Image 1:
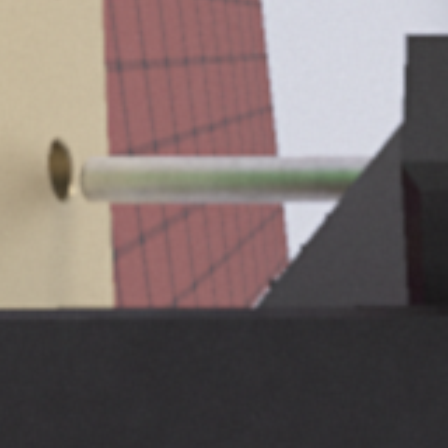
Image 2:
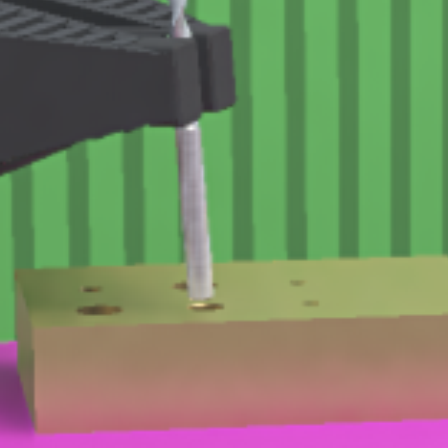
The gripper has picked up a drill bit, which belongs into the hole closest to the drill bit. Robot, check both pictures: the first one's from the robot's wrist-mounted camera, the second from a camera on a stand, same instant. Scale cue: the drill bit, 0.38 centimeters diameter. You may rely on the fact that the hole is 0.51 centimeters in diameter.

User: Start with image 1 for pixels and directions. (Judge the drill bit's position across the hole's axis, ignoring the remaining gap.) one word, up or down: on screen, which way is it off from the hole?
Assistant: down

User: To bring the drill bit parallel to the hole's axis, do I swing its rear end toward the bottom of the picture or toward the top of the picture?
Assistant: Up

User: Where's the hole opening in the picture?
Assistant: [61, 170]

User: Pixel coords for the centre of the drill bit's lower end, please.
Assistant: [86, 180]

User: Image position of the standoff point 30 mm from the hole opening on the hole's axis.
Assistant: [433, 140]

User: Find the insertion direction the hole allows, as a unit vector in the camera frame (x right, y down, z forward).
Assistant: [-1.00, 0.08, 0.03]

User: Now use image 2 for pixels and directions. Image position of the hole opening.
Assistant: [205, 306]

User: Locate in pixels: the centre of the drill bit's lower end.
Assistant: [201, 298]

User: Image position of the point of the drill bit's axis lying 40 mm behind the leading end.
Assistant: [178, 28]

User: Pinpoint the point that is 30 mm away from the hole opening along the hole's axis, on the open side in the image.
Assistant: [202, 104]

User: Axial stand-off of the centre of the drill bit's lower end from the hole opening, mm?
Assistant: 1.5 mm

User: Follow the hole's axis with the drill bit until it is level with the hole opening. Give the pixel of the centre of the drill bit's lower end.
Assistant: [201, 308]

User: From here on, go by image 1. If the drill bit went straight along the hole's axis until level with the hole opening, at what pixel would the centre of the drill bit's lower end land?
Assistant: [67, 181]

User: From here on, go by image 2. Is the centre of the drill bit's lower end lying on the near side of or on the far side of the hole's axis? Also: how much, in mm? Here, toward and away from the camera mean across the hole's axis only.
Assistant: Near side, 1.3 mm

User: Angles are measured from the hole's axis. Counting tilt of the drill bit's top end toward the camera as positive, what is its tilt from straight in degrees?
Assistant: 2°

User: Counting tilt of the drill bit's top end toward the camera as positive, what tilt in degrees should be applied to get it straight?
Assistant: -2°
